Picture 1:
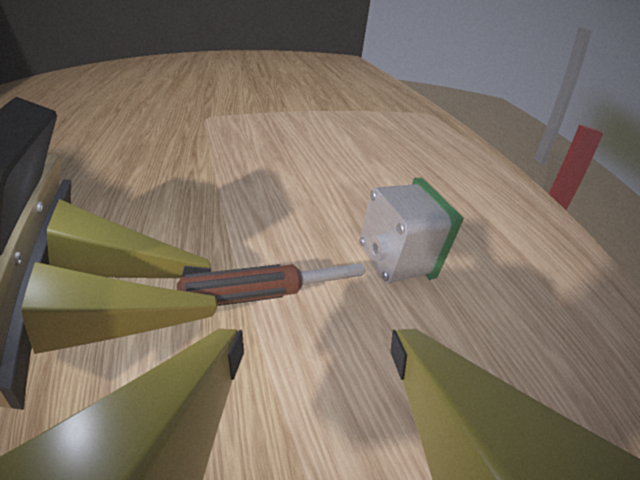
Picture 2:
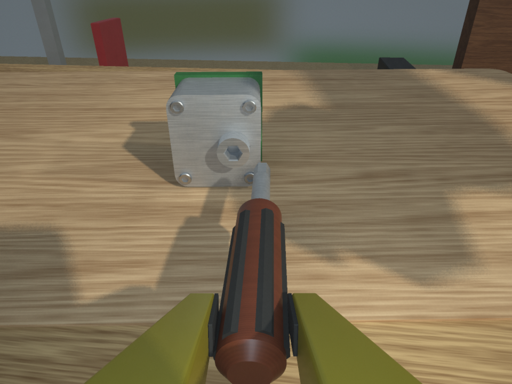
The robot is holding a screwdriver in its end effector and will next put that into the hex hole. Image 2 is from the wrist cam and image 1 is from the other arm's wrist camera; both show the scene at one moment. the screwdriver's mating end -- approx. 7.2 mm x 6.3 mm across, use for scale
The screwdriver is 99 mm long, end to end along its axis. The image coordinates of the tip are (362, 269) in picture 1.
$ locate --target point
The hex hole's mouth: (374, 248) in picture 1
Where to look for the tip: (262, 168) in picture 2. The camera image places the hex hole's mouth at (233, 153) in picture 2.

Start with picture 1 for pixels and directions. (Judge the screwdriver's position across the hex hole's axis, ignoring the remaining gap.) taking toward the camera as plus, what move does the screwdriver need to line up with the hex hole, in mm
-8.8 mm
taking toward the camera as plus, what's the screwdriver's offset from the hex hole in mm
+8.8 mm
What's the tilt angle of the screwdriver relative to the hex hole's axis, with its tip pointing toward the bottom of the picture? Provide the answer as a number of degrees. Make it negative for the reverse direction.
+2.7
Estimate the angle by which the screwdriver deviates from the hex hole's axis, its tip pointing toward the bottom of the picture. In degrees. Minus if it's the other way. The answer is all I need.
+2.7
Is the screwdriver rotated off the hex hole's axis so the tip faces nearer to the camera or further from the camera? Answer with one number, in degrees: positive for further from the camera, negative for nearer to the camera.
-1.1
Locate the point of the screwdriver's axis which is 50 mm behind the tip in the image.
(273, 281)
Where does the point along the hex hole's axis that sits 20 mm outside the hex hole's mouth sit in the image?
(344, 254)
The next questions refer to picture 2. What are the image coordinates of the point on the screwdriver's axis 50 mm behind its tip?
(258, 236)
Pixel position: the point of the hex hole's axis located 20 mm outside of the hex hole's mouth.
(231, 173)
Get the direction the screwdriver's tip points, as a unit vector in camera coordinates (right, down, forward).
[0.04, -0.50, 0.87]
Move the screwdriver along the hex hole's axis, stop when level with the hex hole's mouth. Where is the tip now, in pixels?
(261, 154)
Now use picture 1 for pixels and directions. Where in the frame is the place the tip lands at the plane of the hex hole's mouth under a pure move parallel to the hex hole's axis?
(385, 264)
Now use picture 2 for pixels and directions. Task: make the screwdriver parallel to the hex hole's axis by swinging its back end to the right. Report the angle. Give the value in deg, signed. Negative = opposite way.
+2.8
